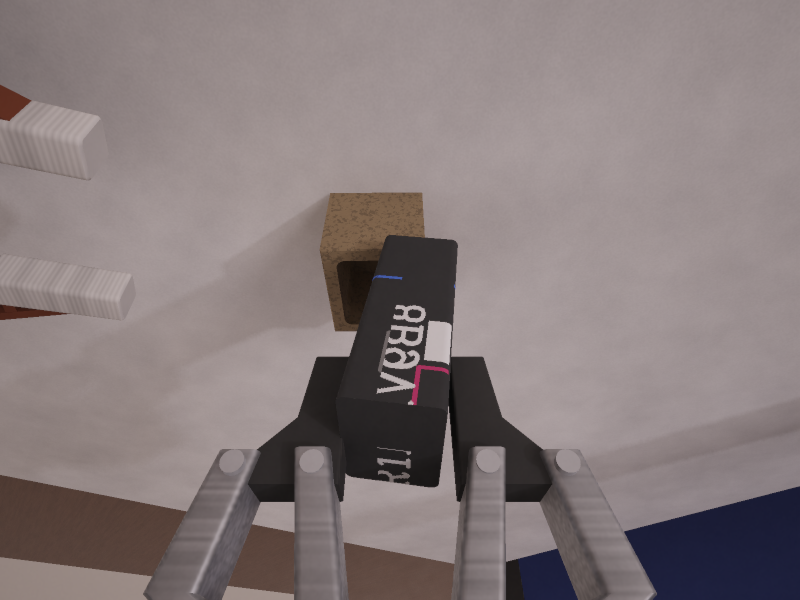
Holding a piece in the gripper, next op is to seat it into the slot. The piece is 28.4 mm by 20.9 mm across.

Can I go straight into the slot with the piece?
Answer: Not yet. Tilt the piece's back end 7.7° right and 8.0° away from the camera, pivoting on its tip. Shift the piece 14 mm left and 12 mm away from the camera. Then push it straight in.

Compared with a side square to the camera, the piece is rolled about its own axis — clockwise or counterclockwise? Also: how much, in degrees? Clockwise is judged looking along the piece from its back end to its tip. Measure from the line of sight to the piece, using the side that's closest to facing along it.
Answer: counterclockwise, 5.6°

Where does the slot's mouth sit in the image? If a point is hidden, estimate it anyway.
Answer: [375, 295]

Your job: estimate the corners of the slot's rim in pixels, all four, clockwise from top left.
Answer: [335, 260], [411, 260], [410, 324], [345, 324]

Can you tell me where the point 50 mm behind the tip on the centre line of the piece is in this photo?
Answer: [396, 413]

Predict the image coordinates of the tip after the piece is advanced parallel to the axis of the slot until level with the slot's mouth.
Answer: [419, 268]

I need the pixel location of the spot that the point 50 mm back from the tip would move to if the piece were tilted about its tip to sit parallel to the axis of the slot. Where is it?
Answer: [426, 432]

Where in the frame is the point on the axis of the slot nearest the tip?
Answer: [375, 304]
